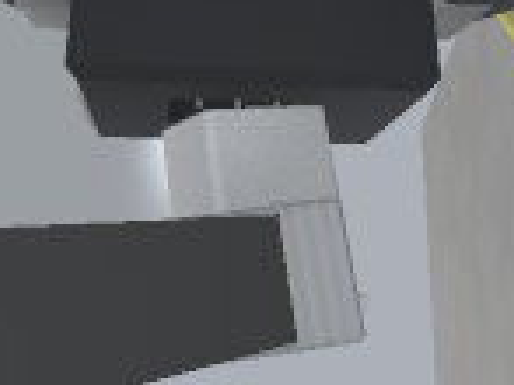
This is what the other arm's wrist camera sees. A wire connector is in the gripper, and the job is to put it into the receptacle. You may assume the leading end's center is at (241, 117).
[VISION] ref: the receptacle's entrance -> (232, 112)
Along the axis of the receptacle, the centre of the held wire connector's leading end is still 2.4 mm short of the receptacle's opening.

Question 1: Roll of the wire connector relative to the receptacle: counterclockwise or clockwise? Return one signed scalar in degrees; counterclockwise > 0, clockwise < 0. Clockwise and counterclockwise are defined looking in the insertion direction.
-24
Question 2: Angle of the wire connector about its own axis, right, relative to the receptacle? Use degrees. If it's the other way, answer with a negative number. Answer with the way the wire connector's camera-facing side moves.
24
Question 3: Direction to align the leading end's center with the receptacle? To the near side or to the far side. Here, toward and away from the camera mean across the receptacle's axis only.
Far side
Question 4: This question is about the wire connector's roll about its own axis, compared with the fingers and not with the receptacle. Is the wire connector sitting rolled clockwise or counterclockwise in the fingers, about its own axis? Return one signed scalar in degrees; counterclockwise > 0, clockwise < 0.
-24
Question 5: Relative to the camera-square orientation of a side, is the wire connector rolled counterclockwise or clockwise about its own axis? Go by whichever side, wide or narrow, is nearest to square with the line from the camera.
Clockwise
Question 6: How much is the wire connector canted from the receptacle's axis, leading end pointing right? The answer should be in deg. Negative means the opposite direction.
-9
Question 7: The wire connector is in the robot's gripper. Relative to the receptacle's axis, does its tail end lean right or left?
Right
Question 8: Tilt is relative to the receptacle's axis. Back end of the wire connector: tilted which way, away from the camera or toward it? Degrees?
Away from the camera, 4°
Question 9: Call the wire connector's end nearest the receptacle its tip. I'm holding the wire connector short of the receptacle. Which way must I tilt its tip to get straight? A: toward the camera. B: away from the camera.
B
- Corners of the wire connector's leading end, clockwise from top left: (158, 131), (204, 108), (326, 103), (271, 124)
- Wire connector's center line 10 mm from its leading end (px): (252, 192)
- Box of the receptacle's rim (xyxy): [167, 98, 305, 125]
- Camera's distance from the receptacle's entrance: 11.6 cm
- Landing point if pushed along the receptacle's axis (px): (241, 100)
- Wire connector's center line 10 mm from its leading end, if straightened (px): (241, 192)
